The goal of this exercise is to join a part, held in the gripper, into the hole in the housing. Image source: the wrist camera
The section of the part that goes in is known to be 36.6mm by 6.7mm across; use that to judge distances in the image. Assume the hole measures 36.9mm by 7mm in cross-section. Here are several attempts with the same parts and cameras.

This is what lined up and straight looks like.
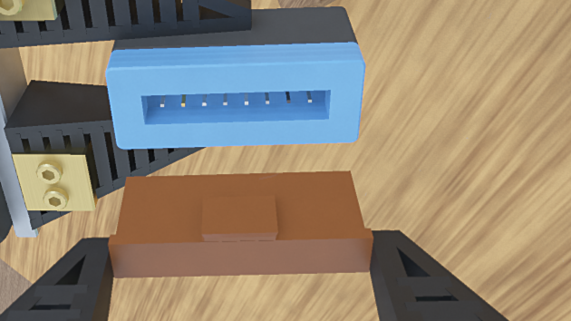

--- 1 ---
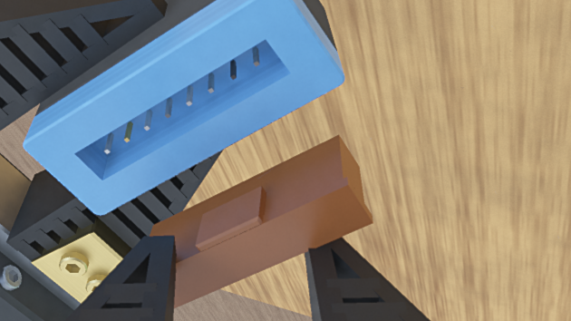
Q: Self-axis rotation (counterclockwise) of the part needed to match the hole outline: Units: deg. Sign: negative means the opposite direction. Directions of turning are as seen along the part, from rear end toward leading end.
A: +1
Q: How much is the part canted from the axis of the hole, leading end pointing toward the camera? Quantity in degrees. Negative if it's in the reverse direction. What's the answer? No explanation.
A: -8
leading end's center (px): (251, 196)
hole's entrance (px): (177, 115)

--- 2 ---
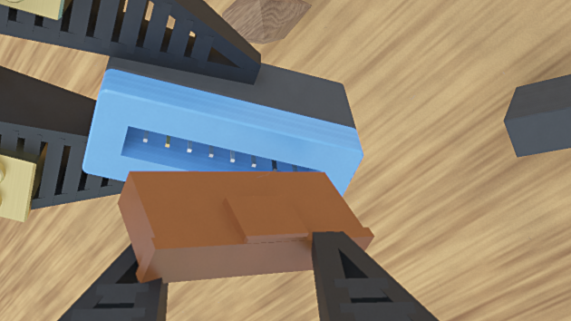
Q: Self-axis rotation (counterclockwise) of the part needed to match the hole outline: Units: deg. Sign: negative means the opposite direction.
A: +4
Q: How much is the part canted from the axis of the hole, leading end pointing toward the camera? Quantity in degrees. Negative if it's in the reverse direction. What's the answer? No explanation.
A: +7
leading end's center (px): (227, 185)
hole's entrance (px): (221, 163)
